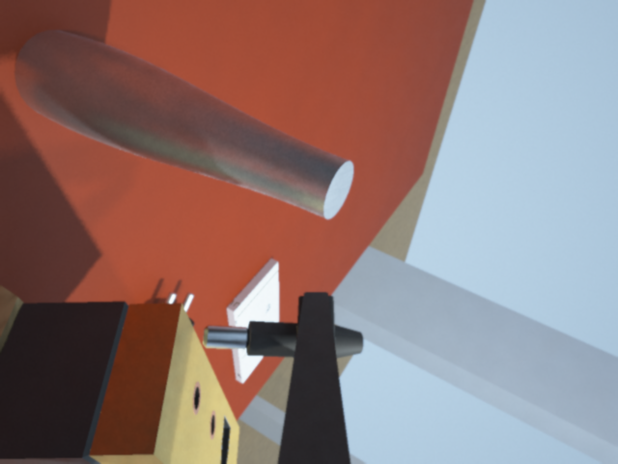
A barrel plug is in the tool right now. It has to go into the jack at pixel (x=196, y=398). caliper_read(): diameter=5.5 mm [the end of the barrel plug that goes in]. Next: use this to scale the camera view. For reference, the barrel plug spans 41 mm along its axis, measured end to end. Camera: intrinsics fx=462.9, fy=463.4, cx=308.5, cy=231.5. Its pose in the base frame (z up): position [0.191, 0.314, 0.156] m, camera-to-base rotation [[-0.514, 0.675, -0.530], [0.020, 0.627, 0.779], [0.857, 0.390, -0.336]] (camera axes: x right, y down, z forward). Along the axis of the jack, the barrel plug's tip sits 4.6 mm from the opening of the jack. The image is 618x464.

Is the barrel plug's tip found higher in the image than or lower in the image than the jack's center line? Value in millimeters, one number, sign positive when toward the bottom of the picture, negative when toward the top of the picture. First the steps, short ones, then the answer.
Tip at x=203, y=336, jack at x=196, y=398
Gap along the axis ≈ 4.6 mm
Pushed straight in, it lands at x=184, y=336
Its miss has a component of 61.8 px toward the top of the picture
Scale that way ≈ 4.1 px/mm
Offset = 61.8 / 4.1 = 15.1 mm
Final answer: -15.1
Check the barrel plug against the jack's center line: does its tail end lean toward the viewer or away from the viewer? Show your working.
If it were straight, the barrel plug would be seen about 77° from end-on
It's seen about 92° from end-on
Its tail end leans 92 - 77 = 15° away from the viewer, so its tip points toward the viewer
Final answer: Away
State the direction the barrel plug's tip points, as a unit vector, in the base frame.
[0.56, -0.27, -0.79]
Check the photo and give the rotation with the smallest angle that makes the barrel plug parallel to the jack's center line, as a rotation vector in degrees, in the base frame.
[13, 4, 8]
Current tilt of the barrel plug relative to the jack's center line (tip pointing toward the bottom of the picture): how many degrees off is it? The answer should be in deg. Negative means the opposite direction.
-2
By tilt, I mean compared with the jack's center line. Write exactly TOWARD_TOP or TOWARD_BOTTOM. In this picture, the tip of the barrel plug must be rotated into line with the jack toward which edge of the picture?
TOWARD_BOTTOM
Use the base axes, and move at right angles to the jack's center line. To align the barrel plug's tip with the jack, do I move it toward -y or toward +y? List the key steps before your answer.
Move toward the bottom of the picture ≈ 15.1 mm, along [0.79, 0.39, 0.48]
Move away from the viewer ≈ 14.9 mm, along [-0.33, 0.92, -0.20]
y: 15.1 × 0.39 + 14.9 × 0.92 = 19.6 mm
Final answer: +y
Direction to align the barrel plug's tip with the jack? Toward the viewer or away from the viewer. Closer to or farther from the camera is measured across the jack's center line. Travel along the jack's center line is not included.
Away
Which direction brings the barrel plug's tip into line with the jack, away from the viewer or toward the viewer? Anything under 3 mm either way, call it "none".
Away
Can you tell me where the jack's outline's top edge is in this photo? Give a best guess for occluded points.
x=197, y=386
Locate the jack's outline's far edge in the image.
x=199, y=397
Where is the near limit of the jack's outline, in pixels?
x=194, y=398
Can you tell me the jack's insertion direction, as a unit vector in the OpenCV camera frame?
[-1.00, 0.02, 0.01]
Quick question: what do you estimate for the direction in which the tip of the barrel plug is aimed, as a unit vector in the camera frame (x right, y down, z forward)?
[-0.97, -0.10, -0.24]
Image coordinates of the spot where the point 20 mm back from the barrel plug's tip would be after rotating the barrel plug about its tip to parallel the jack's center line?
x=285, y=334
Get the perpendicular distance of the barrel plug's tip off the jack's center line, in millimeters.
21.2
